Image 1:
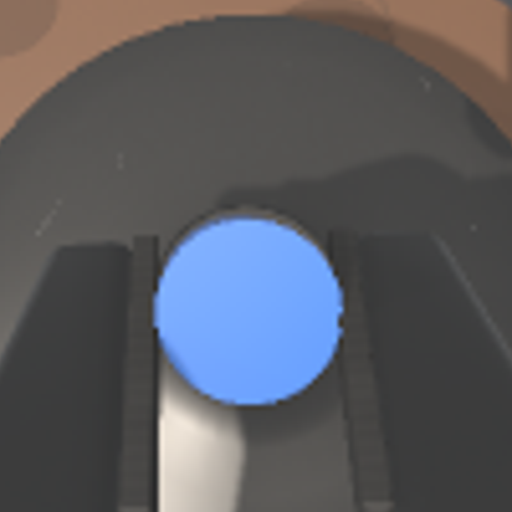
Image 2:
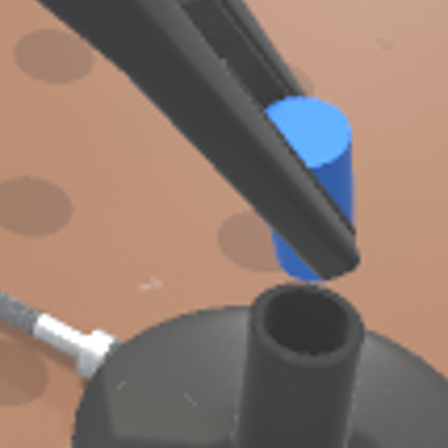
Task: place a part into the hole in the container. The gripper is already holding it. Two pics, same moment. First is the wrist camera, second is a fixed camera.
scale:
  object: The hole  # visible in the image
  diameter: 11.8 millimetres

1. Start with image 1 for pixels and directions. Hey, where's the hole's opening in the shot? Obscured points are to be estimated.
(247, 296)

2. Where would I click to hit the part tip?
(235, 283)

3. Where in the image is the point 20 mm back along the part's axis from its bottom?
(246, 307)

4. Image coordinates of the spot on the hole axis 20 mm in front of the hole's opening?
(243, 271)

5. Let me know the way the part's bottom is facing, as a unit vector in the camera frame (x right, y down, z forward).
[0.09, 0.00, 1.00]

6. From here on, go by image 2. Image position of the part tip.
(314, 252)

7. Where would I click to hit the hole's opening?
(306, 322)

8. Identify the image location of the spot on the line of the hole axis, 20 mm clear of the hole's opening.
(322, 215)

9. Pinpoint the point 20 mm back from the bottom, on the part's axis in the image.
(303, 150)

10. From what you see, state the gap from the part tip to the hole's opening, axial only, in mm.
12.4 mm

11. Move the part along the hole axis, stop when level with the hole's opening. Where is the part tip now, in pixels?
(305, 318)

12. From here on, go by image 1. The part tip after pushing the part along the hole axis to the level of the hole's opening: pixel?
(238, 297)

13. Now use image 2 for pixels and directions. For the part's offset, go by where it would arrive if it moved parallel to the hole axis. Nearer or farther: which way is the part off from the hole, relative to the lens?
Farther

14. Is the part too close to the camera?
No.

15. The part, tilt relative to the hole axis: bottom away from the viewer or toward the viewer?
away

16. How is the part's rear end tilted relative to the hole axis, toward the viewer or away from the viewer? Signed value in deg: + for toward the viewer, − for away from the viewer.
6

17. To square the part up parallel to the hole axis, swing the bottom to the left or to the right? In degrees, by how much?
left, 9°

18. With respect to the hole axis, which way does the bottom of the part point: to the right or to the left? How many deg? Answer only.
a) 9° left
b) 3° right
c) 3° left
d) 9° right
d

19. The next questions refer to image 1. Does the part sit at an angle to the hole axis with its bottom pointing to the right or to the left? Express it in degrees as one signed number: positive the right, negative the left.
-3

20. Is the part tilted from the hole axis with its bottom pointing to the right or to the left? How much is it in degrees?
left, 3°
